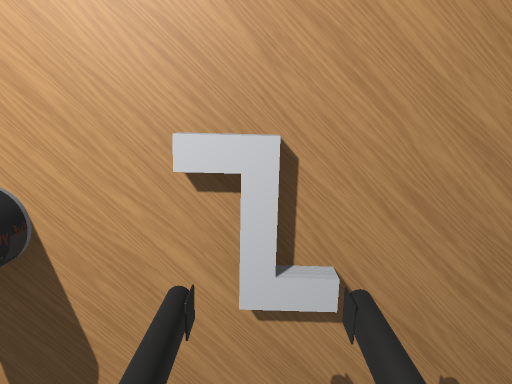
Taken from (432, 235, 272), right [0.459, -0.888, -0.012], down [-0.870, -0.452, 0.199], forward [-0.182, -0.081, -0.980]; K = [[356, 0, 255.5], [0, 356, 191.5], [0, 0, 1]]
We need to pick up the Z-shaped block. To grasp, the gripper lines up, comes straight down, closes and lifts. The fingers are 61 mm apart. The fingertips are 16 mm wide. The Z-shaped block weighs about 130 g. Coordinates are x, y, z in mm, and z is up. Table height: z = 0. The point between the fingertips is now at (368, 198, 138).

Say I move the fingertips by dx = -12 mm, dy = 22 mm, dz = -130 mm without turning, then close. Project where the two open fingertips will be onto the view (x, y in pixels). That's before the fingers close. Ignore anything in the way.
(192, 217) and (271, 219)

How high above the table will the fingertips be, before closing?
8 mm

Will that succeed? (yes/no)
no

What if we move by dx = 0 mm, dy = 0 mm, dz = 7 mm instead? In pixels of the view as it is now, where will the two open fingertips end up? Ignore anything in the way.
(191, 310) and (347, 313)

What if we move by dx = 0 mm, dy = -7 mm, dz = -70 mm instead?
(226, 249) and (327, 251)

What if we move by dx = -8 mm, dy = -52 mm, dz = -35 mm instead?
(289, 322) and (407, 325)
